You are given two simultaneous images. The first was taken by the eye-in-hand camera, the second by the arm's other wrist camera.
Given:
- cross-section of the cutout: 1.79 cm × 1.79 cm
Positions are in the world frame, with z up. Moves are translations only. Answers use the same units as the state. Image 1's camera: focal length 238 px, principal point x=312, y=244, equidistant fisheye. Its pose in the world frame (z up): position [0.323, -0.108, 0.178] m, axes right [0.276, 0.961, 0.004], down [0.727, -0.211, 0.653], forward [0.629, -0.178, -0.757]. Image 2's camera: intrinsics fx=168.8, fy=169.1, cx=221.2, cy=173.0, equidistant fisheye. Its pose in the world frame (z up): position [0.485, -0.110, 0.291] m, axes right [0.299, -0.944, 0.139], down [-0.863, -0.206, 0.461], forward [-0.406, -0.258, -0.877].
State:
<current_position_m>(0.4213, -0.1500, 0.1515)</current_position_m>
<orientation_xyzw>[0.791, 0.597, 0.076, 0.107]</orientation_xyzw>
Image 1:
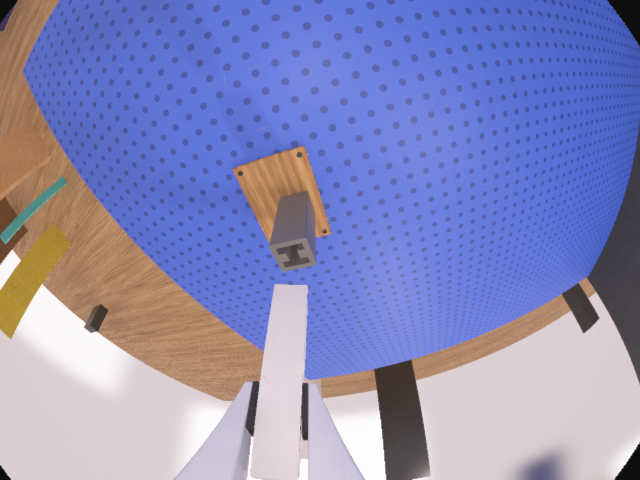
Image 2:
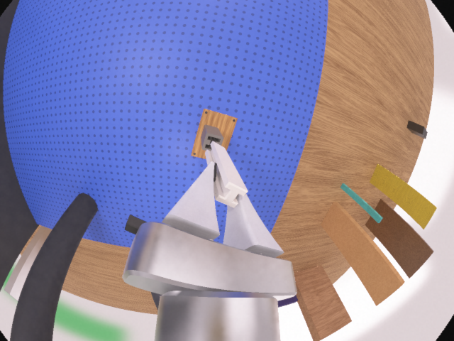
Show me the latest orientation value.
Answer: [0.791, 0.597, 0.076, 0.107]
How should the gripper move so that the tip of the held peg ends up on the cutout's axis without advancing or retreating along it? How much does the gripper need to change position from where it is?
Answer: (-0.0009, -0.0007, 0.0000)
